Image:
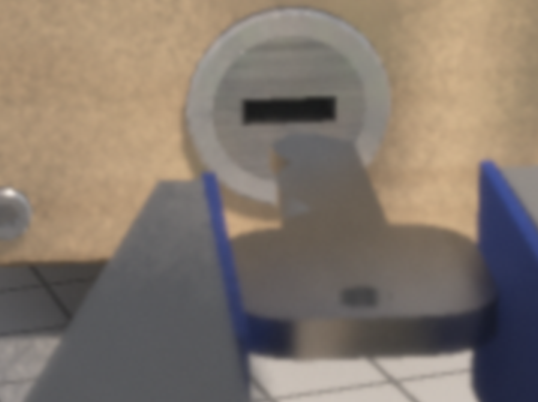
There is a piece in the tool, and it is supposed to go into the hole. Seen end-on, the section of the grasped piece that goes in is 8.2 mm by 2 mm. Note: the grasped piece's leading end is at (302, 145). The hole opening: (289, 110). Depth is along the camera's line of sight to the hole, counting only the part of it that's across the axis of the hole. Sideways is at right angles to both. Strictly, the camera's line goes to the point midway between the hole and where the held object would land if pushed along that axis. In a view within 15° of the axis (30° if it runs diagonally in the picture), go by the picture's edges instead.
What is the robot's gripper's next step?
It's lined up and straight, so guide it straight in.

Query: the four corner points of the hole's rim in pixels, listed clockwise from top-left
(242, 99), (336, 95), (336, 121), (242, 125)

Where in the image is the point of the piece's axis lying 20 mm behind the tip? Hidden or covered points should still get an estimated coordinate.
(328, 219)

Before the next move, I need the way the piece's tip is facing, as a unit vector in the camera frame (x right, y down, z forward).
[0.05, -0.39, 0.92]

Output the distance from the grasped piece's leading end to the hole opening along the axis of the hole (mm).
11.7

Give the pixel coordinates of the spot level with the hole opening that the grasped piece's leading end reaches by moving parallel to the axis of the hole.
(289, 108)

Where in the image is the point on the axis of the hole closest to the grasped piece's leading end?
(302, 147)
